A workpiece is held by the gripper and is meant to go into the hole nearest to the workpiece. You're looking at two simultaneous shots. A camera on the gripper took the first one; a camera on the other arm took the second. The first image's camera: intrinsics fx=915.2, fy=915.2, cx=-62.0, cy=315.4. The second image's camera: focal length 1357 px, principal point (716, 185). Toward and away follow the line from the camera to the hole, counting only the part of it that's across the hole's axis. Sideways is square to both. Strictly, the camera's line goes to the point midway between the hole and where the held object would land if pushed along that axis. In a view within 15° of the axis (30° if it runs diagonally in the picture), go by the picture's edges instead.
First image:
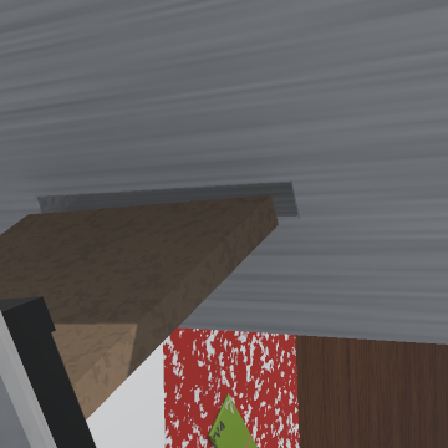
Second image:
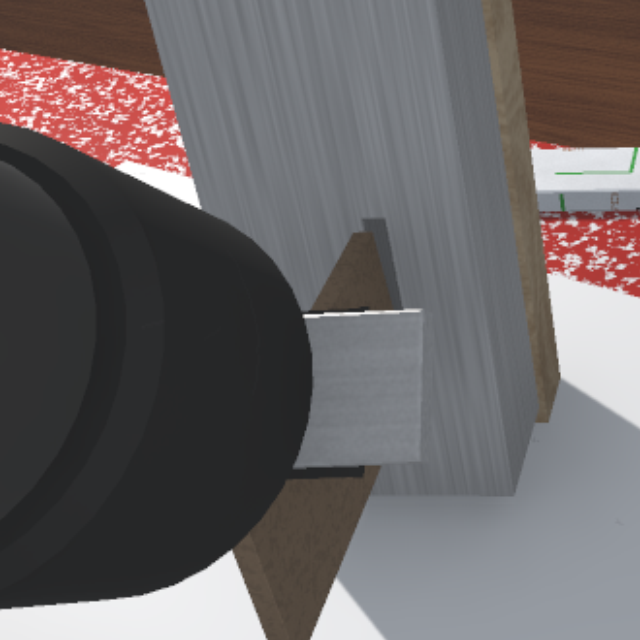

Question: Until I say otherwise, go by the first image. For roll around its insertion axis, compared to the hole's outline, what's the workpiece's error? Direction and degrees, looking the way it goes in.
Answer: Counterclockwise 3°
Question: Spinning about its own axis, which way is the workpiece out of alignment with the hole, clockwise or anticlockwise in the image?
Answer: It's out anticlockwise.
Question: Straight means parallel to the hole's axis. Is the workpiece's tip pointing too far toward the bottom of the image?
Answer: Yes
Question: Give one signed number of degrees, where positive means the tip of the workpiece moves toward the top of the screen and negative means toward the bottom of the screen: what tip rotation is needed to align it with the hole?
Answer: 2
